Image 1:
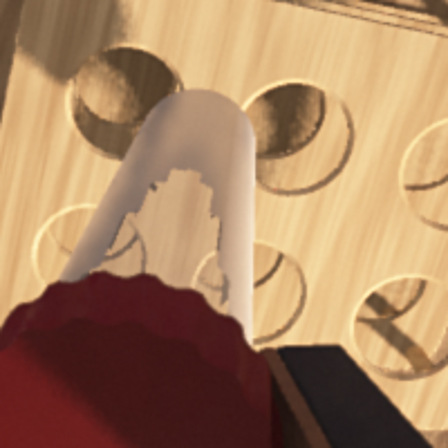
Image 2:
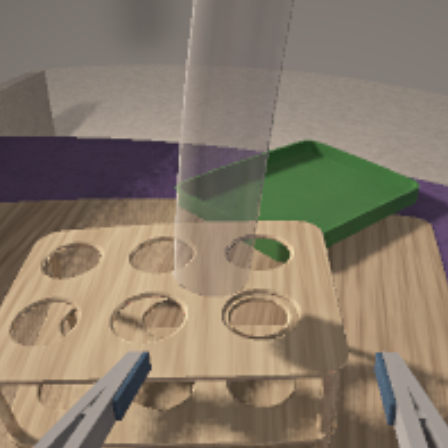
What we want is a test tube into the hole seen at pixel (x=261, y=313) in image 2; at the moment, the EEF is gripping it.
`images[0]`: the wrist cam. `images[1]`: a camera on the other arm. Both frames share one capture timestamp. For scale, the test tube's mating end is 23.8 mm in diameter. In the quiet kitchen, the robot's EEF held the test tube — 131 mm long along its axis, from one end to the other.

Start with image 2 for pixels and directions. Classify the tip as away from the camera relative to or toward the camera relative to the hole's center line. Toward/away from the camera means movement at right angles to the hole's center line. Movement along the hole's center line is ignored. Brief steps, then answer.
Tip at [211, 276], hole at [261, 313]
Gap along the axis ≈ 13.1 mm
Pushed straight in, it lands at [213, 308]
Its miss has a component of 6.4 px away from the camera
Scale that way ≈ 1.93 px/mm
Offset = 6.4 / 1.93 = 3.3 mm
So: Away

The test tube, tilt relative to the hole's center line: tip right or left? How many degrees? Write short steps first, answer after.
Tip at [211, 276]
50 mm back along its center line: [227, 123]
If it were straight, that would be at [202, 122]
The difference has a component of 24.7 px right
At about 3.83 px/mm, that's 24.7 / 3.83 = 6.4 mm
Its back end leans asin(6.4 / 50) = 7° that way, so its tip points left
So: Left, 7 degrees

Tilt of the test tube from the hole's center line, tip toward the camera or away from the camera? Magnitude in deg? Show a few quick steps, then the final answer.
Tip at [211, 276]
50 mm back along its center line: [227, 123]
If it were straight, that would be at [202, 122]
The difference has a component of 0.2 px away from the camera
At about 1.16 px/mm, that's 0.2 / 1.16 = 0.2 mm
Its back end leans asin(0.2 / 50) = 0° that way
So: 0 degrees

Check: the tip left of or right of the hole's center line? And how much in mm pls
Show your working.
Tip at [211, 276], hole at [261, 313]
Gap along the axis ≈ 13.1 mm
Pushed straight in, it lands at [213, 308]
Its miss has a component of 47.9 px left
Scale that way ≈ 3.04 px/mm
Offset = 47.9 / 3.04 = 15.8 mm
So: Left, 15.8 mm

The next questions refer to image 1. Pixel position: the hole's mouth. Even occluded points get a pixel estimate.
[125, 102]

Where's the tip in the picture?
[196, 144]

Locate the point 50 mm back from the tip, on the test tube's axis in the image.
[178, 212]

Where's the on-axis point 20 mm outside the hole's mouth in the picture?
[125, 122]

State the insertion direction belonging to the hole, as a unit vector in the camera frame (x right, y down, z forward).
[0.09, -0.29, 0.95]

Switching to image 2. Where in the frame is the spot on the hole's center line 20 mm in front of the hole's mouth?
[262, 261]

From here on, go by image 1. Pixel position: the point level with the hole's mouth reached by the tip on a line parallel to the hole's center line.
[192, 130]

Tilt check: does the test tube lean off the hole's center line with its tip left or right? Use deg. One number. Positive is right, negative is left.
7

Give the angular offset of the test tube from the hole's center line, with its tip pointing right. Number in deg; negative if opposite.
7
